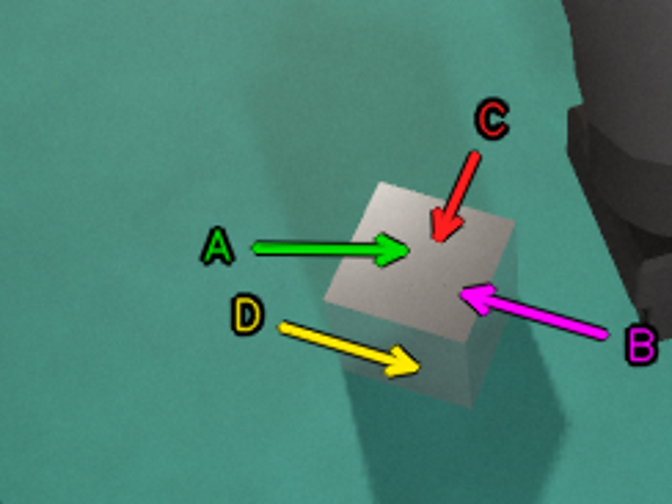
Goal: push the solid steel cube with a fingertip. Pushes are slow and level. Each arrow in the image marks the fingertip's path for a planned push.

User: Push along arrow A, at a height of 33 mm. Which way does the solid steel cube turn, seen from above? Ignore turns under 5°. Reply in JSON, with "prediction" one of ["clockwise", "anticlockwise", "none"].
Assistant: {"prediction": "clockwise"}

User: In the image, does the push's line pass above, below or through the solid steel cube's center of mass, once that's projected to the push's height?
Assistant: Above it

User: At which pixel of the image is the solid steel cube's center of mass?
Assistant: [426, 297]

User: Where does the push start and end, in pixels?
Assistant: From [256, 247] to [402, 250]
